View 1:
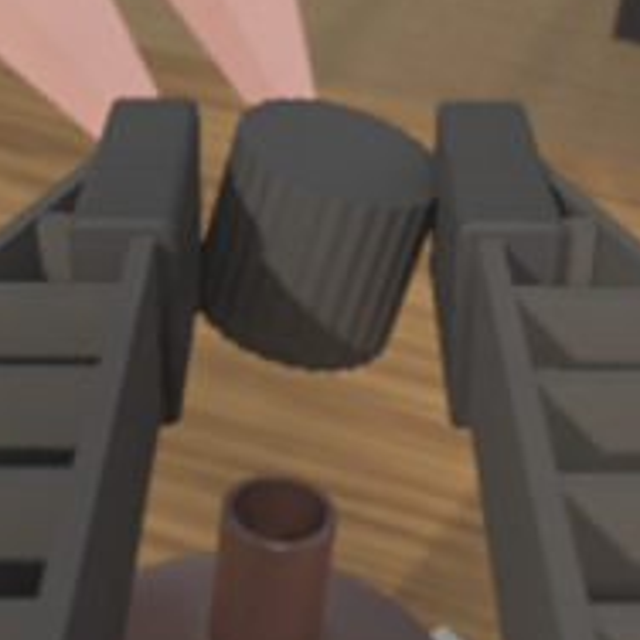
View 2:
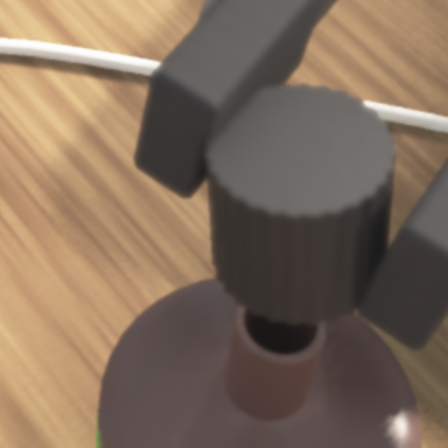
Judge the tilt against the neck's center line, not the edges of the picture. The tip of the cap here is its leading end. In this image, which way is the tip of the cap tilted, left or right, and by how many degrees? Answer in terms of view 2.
Right, 8 degrees

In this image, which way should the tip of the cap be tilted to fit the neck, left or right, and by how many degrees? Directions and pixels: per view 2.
Left, 8 degrees

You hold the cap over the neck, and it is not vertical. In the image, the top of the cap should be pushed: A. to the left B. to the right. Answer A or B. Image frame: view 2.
B

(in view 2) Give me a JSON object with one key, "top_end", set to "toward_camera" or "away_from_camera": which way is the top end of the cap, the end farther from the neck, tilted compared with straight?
{"top_end": "away_from_camera"}

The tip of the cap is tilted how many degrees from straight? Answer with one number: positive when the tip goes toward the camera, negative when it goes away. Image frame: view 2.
+5°

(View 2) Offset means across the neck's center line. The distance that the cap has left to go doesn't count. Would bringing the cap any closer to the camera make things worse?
Yes
